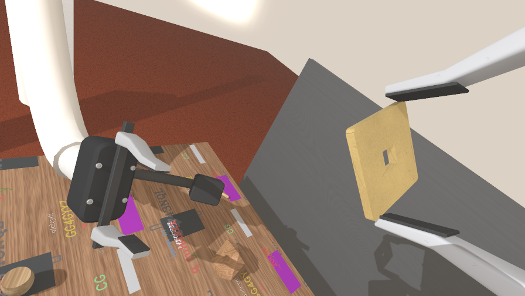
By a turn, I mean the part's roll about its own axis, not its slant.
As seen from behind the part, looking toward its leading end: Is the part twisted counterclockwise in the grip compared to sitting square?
yes
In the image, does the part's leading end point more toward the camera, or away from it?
away
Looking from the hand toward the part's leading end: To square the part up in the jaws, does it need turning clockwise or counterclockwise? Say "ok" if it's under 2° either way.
clockwise
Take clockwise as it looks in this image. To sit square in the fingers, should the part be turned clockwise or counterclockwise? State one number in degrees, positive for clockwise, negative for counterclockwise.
28
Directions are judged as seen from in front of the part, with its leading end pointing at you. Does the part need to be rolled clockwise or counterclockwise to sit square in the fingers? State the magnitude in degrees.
counterclockwise, 28°
